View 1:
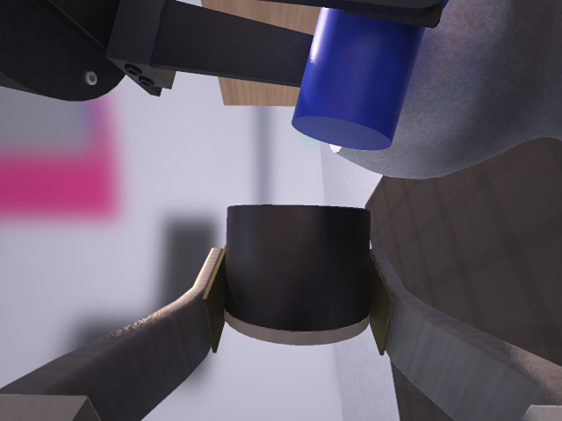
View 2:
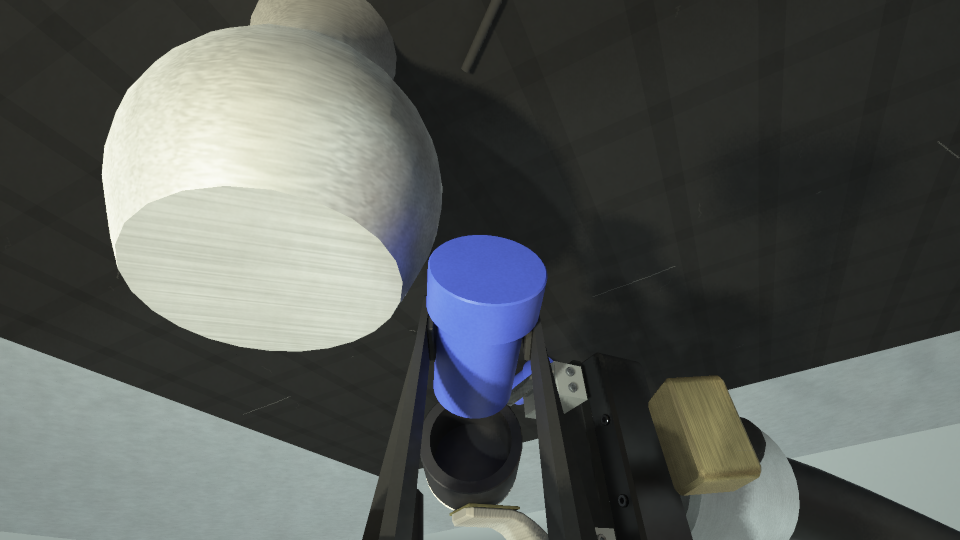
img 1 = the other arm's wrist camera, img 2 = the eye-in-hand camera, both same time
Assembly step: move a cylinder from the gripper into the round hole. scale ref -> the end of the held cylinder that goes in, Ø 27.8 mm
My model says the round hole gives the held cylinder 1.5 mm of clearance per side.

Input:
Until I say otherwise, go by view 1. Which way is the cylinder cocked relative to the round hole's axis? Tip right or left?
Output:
left
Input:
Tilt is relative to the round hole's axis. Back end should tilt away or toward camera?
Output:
away
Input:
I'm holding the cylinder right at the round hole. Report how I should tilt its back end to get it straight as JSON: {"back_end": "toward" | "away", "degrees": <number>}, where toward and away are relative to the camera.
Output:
{"back_end": "away", "degrees": 4.5}
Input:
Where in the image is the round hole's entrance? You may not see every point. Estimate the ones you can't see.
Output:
(297, 208)
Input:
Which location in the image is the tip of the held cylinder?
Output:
(339, 135)
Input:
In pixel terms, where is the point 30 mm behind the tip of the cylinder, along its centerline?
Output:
(369, 25)
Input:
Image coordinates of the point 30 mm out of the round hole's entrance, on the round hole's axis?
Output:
(300, 104)
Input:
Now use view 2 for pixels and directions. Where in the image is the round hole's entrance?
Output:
(470, 438)
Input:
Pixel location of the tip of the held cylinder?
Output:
(472, 385)
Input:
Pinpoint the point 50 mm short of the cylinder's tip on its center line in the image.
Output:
(487, 273)
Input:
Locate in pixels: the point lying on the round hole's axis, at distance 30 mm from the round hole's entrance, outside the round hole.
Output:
(470, 404)
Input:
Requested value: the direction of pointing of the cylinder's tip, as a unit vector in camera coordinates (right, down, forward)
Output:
[-0.10, 0.81, 0.59]
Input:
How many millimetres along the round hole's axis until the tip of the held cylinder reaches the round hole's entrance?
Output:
20.7 mm
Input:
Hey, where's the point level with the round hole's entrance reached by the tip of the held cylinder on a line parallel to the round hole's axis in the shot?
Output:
(472, 409)
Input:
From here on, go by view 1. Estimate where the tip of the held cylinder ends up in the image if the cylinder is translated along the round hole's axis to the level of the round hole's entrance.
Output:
(338, 209)
